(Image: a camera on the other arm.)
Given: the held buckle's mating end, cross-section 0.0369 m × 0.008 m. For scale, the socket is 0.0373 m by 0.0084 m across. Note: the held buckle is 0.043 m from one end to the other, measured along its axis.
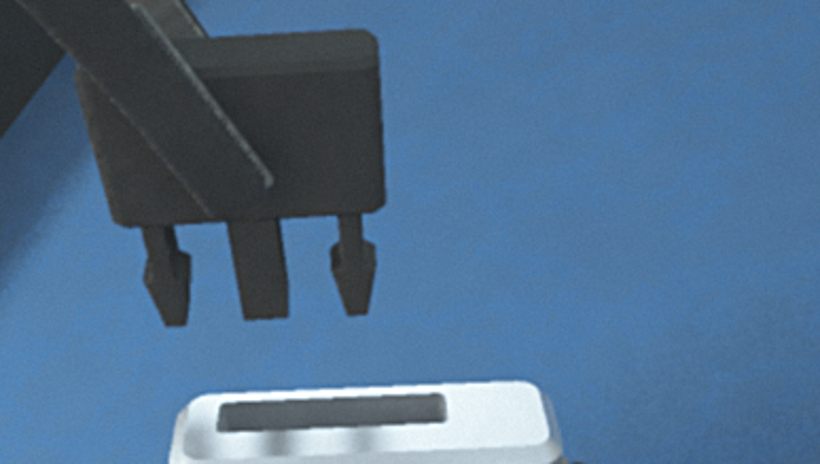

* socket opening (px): (332, 412)
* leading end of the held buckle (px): (267, 306)
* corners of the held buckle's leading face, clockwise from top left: (169, 297), (366, 285), (368, 315), (164, 328)
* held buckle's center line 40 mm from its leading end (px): (230, 74)
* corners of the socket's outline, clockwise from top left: (219, 401), (445, 391), (449, 423), (215, 433)
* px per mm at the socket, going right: 6.2
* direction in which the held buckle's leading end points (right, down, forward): [0.04, 0.68, 0.73]
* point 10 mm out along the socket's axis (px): (329, 361)
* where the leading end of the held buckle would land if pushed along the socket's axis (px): (273, 363)
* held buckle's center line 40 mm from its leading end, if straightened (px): (239, 61)
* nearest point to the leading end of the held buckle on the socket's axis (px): (328, 353)
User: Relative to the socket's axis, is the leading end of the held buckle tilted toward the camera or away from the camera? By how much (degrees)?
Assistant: away, 6°
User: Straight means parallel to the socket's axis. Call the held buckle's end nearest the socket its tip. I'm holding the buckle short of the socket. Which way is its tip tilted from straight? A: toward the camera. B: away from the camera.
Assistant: B
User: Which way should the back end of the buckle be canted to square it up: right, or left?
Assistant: It should be canted right.
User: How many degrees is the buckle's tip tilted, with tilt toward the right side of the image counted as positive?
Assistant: 2°
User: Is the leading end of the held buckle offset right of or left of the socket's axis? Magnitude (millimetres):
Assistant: left, 9.0 mm
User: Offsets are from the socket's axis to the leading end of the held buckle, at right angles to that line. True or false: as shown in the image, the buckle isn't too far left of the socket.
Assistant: False
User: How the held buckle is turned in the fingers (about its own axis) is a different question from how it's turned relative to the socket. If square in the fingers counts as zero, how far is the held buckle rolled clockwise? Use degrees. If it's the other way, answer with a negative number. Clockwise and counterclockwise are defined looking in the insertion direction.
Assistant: 0
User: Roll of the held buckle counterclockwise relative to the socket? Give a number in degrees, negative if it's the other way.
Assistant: 0
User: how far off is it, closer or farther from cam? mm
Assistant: farther, 15.0 mm
